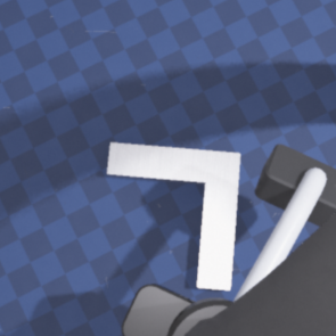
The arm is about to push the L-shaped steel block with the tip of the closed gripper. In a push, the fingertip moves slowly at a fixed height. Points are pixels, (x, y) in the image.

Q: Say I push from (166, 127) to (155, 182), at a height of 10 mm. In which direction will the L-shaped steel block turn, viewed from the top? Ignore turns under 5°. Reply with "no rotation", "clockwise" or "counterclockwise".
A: counterclockwise
